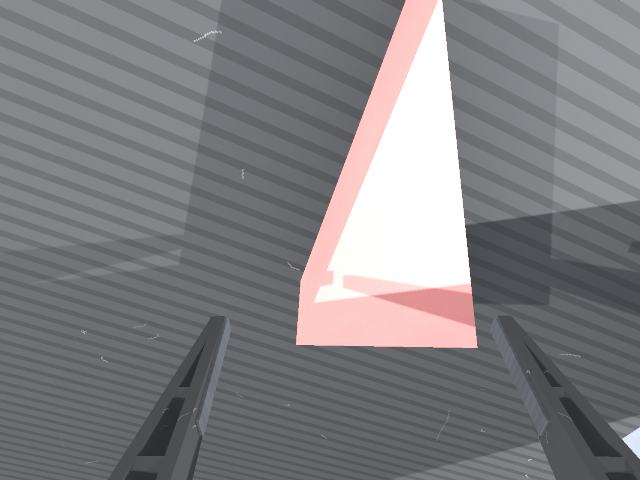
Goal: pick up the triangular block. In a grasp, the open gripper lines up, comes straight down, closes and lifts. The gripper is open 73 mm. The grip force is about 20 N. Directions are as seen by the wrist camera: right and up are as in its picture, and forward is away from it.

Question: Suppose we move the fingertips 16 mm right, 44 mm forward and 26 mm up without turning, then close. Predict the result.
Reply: It's held firmly, and lifts cleanly.

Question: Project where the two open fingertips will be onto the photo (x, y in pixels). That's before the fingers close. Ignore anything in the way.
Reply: (296, 233) and (484, 232)
